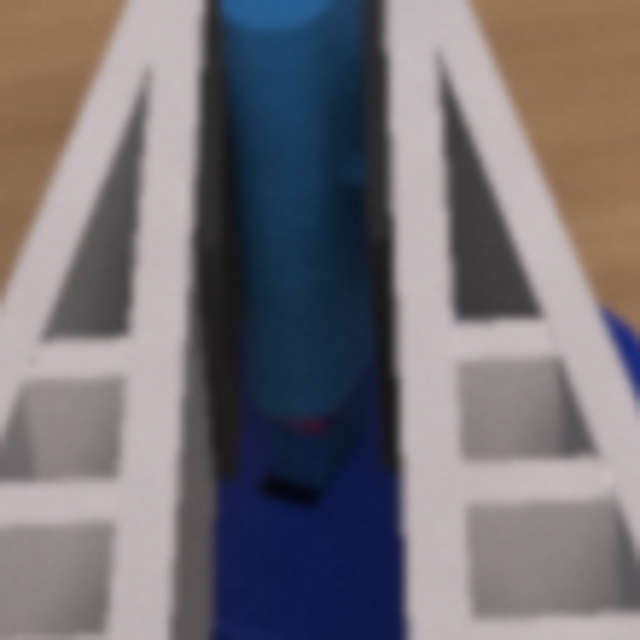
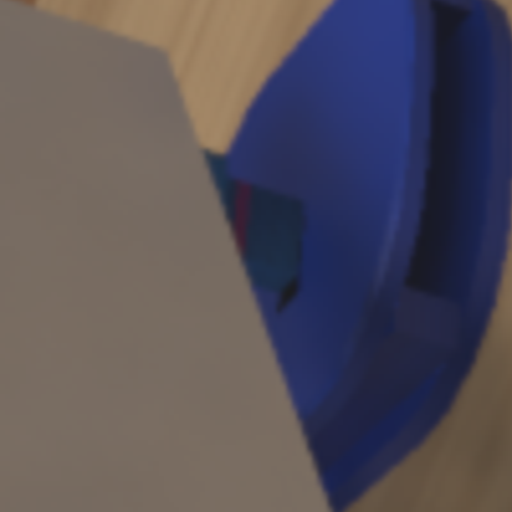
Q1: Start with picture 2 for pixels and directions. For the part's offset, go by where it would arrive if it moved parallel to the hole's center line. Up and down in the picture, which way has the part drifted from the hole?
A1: Up
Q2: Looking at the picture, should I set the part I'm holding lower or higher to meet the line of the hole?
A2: lower
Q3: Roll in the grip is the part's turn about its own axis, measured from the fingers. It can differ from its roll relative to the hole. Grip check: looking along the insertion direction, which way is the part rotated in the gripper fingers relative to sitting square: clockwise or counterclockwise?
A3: Clockwise
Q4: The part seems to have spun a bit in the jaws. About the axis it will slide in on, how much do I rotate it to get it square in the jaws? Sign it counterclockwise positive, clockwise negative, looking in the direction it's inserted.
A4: 25°
